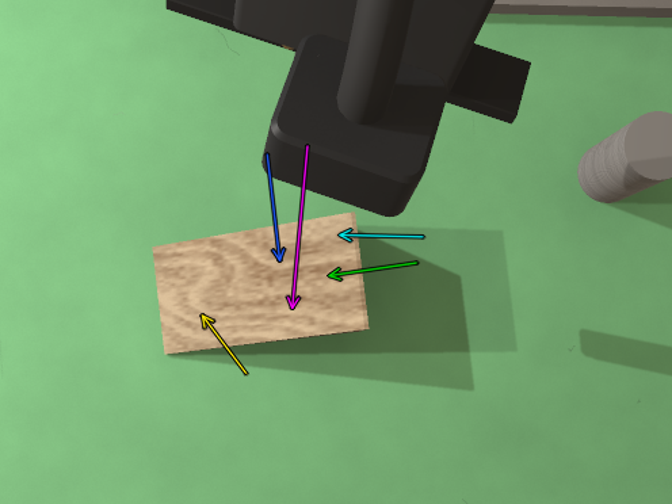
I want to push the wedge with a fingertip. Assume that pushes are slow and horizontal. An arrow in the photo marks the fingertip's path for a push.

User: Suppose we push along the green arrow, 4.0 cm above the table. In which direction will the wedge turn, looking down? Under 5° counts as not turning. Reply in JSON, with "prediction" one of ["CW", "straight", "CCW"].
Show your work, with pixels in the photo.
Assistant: The push goes from [416, 262] to [329, 275].
In the photo, it goes mostly left.
The center of mass is at [285, 283].
The push's line passes through the center of mass.
Pushing left, through the center of mass, slides it with almost no turn.
Answer: {"prediction": "straight"}
